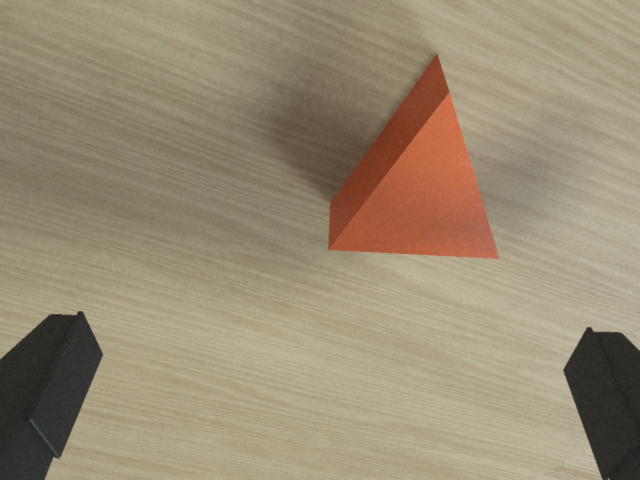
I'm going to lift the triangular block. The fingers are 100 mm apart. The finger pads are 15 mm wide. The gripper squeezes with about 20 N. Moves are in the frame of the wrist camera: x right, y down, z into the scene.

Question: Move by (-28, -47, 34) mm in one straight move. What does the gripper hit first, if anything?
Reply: The triangular block

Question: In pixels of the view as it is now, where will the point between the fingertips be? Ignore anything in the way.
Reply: (228, 147)

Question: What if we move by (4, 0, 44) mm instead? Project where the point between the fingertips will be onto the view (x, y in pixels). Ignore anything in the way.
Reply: (343, 311)

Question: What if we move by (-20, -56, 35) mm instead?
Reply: (256, 114)

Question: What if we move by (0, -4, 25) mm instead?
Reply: (328, 307)

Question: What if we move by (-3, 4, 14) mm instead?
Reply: (315, 346)

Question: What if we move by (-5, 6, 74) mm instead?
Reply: (313, 317)

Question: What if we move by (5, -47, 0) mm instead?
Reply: (353, 117)
